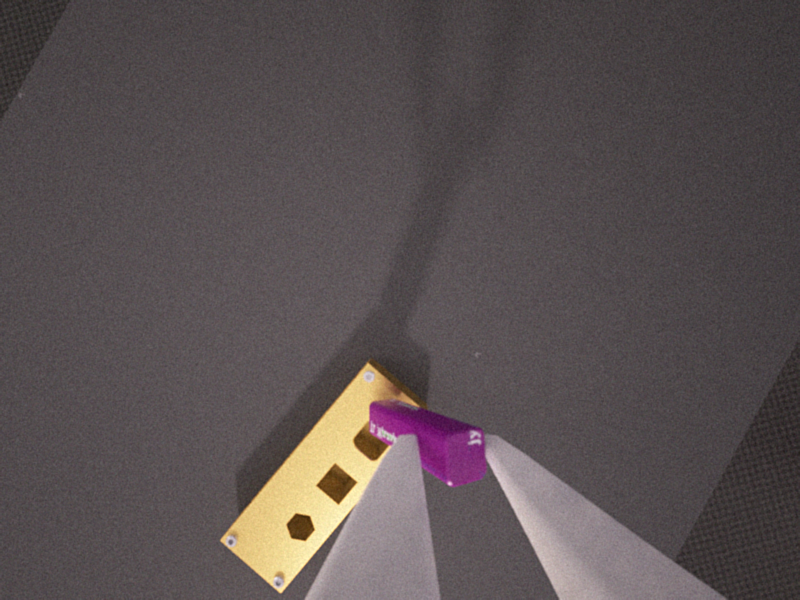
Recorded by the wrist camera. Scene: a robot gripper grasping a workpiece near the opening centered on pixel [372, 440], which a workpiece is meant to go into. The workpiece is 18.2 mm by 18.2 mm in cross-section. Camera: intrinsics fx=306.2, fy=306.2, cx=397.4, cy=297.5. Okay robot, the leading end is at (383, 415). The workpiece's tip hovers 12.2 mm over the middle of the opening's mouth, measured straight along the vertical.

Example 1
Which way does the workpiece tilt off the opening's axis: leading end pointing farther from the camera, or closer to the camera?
farther
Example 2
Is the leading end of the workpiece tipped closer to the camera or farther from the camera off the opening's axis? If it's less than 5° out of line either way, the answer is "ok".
farther
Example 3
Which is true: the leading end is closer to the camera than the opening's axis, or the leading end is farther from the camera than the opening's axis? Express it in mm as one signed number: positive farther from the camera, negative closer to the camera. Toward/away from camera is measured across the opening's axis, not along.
-21
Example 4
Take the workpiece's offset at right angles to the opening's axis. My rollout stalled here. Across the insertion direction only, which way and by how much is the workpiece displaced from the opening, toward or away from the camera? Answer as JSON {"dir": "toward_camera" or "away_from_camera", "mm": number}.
{"dir": "toward_camera", "mm": 21}
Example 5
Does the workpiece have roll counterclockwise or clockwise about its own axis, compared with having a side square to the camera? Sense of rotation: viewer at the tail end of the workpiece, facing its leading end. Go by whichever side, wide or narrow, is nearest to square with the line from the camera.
counterclockwise
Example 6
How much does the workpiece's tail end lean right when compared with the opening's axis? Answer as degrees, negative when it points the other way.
26
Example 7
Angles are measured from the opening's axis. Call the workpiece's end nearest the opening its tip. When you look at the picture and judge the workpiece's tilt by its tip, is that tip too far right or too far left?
The tip is too far left.
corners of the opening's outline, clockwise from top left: (370, 418), (395, 438), (374, 463), (350, 442)
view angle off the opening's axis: 25°
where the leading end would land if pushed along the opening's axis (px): (384, 408)
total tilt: 29°
